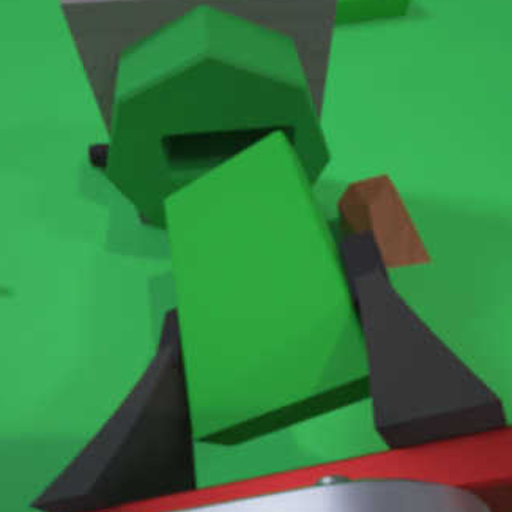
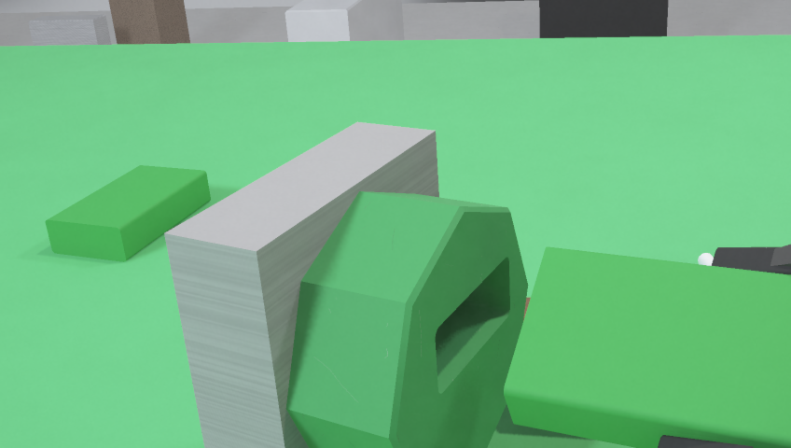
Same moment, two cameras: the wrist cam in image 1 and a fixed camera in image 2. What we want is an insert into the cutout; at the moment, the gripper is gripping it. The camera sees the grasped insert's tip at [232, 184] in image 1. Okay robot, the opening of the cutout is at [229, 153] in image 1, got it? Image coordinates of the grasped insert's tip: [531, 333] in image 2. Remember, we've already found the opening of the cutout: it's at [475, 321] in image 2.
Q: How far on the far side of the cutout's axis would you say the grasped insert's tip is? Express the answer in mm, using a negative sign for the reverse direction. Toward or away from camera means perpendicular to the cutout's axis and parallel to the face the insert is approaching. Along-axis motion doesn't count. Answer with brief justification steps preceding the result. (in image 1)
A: Image 1: tip at [232, 184], cutout at [229, 153]
Image 2: tip at [531, 333], cutout at [475, 321]
Let g be the gap along the axis, d the offset away from image 1's camera, and s the offset to the right in image 1
s ≈ -0.2 mm
In image 1 it looks 8.9 mm out along the axis: 0.62 g + 0.78 d = 8.9
In image 2 it looks 13.4 mm out along the axis: 0.92 g + 0.22 d + 0.31 s = 13.4
Solving: g = 14.7 mm, d = -0.3 mm
Answer: -0.3
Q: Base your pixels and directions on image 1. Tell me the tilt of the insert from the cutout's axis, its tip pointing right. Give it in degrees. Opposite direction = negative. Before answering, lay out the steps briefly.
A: Tip at [232, 184]
50 mm back along its center line: [271, 327]
If it were straight, that would be at [250, 330]
The difference has a component of 21.1 px right
At about 4.22 px/mm, that's 21.1 / 4.22 = 5.0 mm
Its tail end leans asin(5.0 / 50) = 6° that way, so its tip points left
Answer: -6
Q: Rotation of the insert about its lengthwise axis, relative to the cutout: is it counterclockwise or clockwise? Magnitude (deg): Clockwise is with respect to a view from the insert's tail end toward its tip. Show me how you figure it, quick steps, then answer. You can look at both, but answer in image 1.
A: Across its tip, its midline runs from [178, 216] to [292, 149]
Matched to the cutout, that would run from [165, 195] to [298, 173]
So it's rolled about 28° counterclockwise
Answer: 28 degrees counterclockwise
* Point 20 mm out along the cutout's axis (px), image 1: [235, 197]
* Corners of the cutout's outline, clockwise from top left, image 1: [159, 135], [295, 124], [292, 169], [170, 180]
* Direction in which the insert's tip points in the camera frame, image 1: [-0.21, -0.81, 0.54]
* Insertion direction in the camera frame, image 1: [-0.11, -0.83, 0.55]
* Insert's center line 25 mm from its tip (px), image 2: [637, 349]
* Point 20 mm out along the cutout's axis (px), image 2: [552, 338]
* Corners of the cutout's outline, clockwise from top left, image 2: [508, 254], [510, 313], [438, 397], [434, 331]
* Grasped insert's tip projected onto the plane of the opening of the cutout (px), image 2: [475, 321]
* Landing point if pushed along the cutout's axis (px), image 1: [229, 153]
